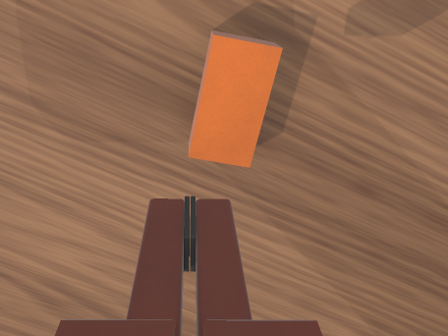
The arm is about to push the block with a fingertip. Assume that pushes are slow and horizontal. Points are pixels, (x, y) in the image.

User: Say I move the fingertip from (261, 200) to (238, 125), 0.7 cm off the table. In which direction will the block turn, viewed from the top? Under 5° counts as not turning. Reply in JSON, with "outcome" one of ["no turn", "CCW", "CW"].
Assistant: {"outcome": "no turn"}
